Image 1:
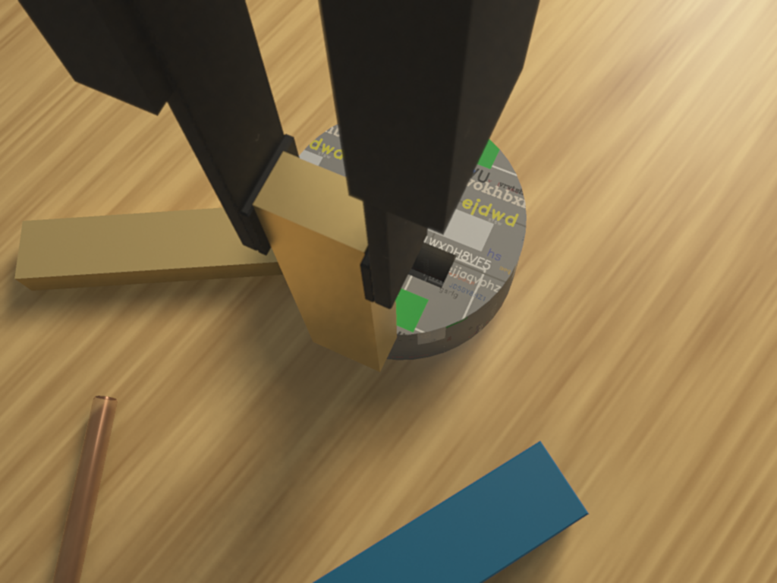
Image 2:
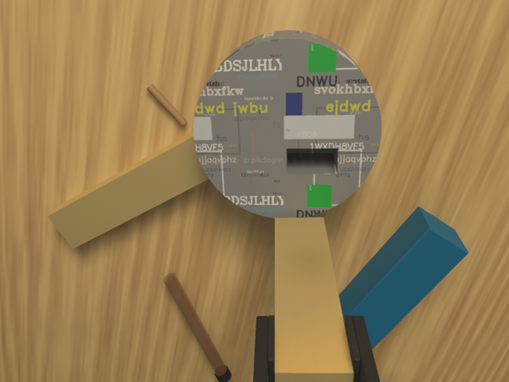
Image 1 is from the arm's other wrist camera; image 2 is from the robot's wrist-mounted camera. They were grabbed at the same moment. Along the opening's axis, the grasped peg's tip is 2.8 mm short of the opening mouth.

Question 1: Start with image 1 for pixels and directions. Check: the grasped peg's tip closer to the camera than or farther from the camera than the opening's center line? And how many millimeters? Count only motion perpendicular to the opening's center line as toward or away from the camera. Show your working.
Image 1: tip at (355, 339), opening at (416, 258)
Image 2: tip at (299, 228), opening at (312, 161)
Let g be the gap along the axis, d the offset away from image 1's camera, and s the offset to the right in image 1
s ≈ -24.3 mm
In image 1 it looks -25.4 mm out along the axis: 0.39 g + 0.91 d + 0.11 s = -25.4
In image 2 it looks 33.1 mm out along the axis: 0.36 g - 0.82 d - 0.44 s = 33.1
Solving: g = 2.7 mm, d = -26.1 mm
So: 26.1 mm closer

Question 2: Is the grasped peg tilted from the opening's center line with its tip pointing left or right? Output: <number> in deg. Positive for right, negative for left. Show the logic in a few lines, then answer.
Tip at (355, 339)
50 mm back along its center line: (343, 288)
If it were straight, that would be at (337, 284)
The difference has a component of 5.2 px right
At about 3.83 px/mm, that's 5.2 / 3.83 = 1.4 mm
Its tail end leans asin(1.4 / 50) = 2° that way, so its tip points left
So: -2

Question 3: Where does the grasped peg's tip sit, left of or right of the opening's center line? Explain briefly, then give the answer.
Tip at (355, 339), opening at (416, 258)
Gap along the axis ≈ 2.8 mm
Pushed straight in, it lands at (355, 341)
Its miss has a component of 72.8 px left
Scale that way ≈ 3.0 px/mm
Offset = 72.8 / 3.0 = 24.3 mm
So: left

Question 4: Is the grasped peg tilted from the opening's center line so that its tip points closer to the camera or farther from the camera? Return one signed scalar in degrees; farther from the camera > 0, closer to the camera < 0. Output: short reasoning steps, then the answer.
If it were straight, the grasped peg would be seen about 18° from end-on
It's seen about 16° from end-on
Its tail end leans 18 - 16 = 2° closer to the camera, so its tip points farther from the camera
So: 2
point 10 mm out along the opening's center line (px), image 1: (416, 246)
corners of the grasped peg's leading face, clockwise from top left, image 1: (330, 307), (397, 336), (380, 372), (313, 341)
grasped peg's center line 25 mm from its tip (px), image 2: (301, 255)
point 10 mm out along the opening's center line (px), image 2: (312, 169)
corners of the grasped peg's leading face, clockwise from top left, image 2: (274, 217), (323, 217), (322, 239), (275, 240)
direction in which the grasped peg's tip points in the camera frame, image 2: [0.04, -0.42, 0.91]
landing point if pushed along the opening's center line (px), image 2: (299, 226)
